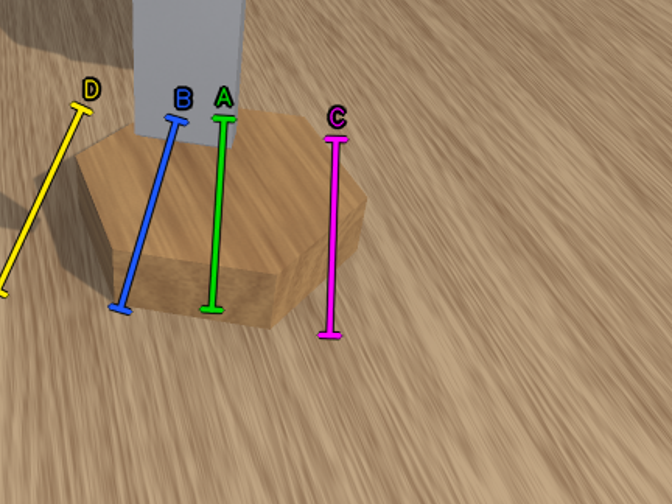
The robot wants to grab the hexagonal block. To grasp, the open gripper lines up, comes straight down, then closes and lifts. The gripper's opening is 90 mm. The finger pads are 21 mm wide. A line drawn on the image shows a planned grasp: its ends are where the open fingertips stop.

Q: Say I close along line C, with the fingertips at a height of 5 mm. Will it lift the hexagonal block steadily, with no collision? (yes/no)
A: no
